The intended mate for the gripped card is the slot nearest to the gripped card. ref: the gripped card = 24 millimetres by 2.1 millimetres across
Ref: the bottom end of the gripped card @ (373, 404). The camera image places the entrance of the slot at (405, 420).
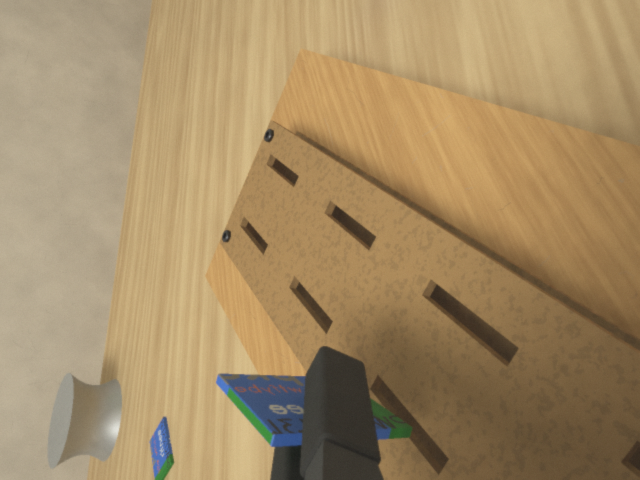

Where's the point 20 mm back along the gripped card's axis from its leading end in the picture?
(296, 405)
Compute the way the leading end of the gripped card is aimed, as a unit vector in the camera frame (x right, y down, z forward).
[0.80, 0.19, 0.57]
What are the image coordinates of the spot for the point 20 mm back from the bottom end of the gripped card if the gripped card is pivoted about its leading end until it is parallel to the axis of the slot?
(298, 403)
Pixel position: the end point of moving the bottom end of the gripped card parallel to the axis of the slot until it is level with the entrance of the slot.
(403, 405)
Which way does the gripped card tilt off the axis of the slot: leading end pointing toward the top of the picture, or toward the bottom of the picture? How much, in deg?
1° up
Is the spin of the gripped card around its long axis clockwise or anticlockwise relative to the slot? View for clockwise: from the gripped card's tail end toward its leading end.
anticlockwise
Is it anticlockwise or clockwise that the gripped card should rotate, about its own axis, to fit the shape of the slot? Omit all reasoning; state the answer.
clockwise
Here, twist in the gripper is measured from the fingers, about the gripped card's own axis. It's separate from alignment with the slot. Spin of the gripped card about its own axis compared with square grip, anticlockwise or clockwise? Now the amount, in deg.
16° anticlockwise
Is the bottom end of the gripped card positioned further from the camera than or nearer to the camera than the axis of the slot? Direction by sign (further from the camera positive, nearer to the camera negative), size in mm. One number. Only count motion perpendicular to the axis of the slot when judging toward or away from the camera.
+0.6
